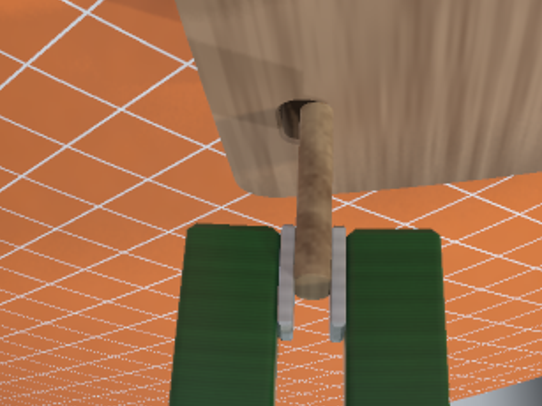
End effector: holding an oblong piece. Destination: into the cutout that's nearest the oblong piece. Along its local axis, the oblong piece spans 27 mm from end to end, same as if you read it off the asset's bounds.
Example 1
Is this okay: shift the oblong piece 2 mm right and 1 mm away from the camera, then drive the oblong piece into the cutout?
No. That move goes the wrong way. Swing the oblong piece's rear end 4 degrees right, pivoting on its leading end. Roll it 5 degrees counterclockwise, as seen from its rear end. Shift the oblong piece 2 mm left and 1 mm away from the camera. Then guide it straight in.
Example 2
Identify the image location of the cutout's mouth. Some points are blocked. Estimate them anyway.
[302, 123]
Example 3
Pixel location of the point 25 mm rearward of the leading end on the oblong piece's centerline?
[312, 275]
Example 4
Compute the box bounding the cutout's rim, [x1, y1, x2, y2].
[279, 101, 324, 142]
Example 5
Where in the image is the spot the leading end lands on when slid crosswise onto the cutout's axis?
[302, 124]
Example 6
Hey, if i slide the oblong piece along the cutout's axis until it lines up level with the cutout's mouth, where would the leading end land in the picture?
[316, 118]
